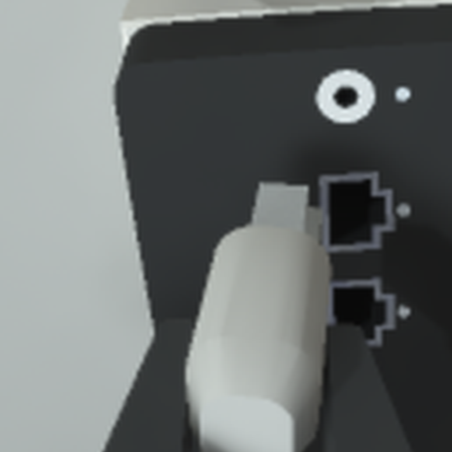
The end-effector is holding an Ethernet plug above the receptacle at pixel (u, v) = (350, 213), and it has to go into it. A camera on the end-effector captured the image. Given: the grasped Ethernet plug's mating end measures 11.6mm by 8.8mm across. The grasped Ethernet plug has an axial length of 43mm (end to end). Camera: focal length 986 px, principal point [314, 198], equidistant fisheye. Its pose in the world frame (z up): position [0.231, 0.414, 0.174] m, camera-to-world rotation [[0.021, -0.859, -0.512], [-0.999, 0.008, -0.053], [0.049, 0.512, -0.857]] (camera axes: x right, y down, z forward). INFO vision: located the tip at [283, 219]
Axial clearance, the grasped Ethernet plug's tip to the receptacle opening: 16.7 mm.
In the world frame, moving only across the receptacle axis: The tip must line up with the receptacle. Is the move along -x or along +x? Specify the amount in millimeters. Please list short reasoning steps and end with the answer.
Move right ≈ 10.1 mm, along [0.11, -0.99, 0.00]
Move to the far side ≈ 10.5 mm, along [-0.99, -0.11, 0.00]
x: 10.1 × 0.11 + 10.5 × -0.99 = -9.3 mm
So: -x, 9.3 mm

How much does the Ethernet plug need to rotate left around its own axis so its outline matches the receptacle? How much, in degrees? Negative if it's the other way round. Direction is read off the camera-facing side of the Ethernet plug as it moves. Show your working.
Across its tip, its midline runs from [251, 217] to [314, 221]
Matched to the receptacle, that would run from [251, 219] to [314, 219]
So it's rolled about 6° right
So: 6

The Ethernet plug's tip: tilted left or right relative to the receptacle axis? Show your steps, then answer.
Tip at [283, 219]
30 mm back along its center line: [259, 360]
If it were straight, that would be at [289, 358]
The difference has a component of 29.9 px left
At about 8.73 px/mm, that's 29.9 / 8.73 = 3.4 mm
Its back end leans asin(3.4 / 30) = 7° that way, so its tip points right
So: Right

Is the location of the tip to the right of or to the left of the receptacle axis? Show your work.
Tip at [283, 219], receptacle at [350, 213]
Gap along the axis ≈ 16.7 mm
Pushed straight in, it lands at [280, 161]
Its miss has a component of 64.3 px left
Scale that way ≈ 6.39 px/mm
Offset = 64.3 / 6.39 = 10.1 mm
So: Left

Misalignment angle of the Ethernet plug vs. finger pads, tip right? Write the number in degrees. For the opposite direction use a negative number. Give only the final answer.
6

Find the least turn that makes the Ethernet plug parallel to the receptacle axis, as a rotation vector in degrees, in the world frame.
[7, 1, 0]

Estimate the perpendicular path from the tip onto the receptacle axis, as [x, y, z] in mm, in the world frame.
[-9.4, -11.2, 0.0]

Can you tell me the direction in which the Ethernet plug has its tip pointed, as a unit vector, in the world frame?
[0.01, -0.11, -0.99]

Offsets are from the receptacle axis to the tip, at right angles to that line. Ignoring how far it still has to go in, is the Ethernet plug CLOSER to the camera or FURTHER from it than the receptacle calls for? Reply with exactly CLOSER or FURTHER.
CLOSER

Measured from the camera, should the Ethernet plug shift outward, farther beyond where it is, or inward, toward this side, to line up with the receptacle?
Outward
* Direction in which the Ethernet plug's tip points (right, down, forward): [0.06, -0.52, 0.85]
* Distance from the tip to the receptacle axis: 14.6 mm
